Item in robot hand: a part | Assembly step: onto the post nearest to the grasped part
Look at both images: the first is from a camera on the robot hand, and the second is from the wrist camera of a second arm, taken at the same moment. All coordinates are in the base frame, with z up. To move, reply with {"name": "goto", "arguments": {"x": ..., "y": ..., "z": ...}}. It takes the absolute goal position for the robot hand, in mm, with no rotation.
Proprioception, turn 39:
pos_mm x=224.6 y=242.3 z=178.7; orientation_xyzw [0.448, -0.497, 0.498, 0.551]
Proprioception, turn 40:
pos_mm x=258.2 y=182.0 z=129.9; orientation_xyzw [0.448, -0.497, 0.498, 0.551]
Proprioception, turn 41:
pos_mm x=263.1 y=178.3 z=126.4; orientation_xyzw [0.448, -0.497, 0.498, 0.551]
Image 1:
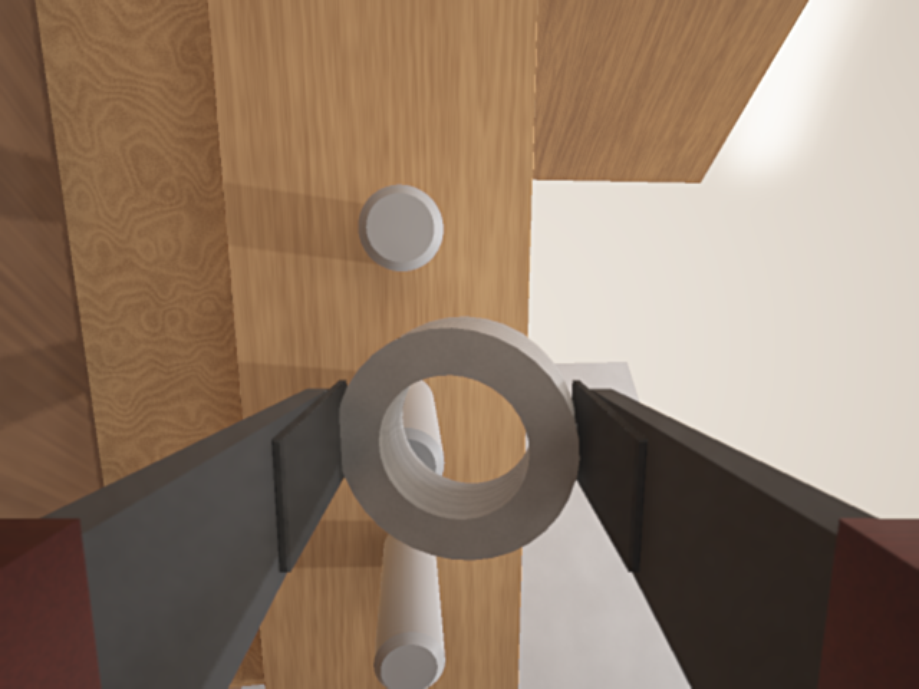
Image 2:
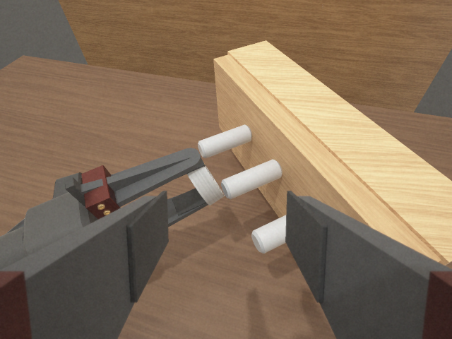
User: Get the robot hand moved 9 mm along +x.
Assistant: {"name": "goto", "arguments": {"x": 272.1, "y": 178.3, "z": 126.4}}
